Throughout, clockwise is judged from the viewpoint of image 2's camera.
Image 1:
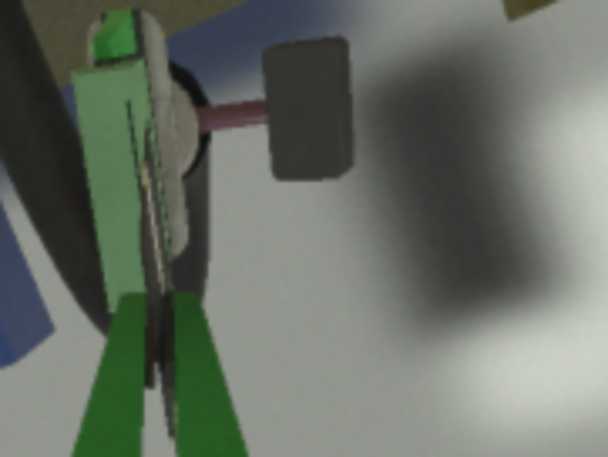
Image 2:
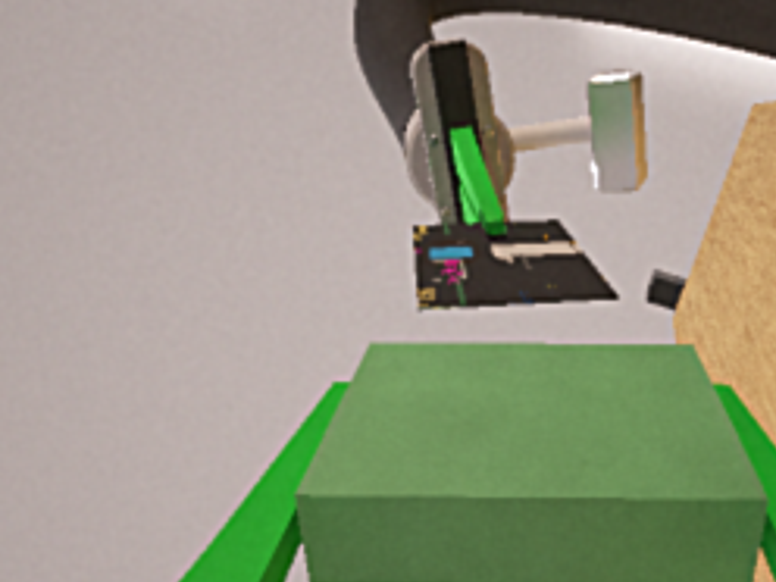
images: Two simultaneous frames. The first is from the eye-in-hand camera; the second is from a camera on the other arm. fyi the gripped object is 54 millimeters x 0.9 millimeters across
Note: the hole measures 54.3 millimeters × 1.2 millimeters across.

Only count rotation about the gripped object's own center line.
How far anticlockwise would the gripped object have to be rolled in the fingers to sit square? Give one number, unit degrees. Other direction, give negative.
7
